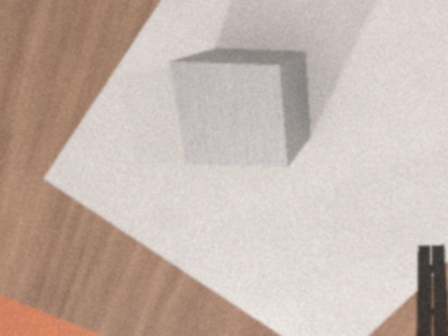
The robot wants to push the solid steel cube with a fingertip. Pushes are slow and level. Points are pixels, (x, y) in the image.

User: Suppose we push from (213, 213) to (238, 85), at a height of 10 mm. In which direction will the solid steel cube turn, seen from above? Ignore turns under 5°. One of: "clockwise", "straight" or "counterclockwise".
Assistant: clockwise
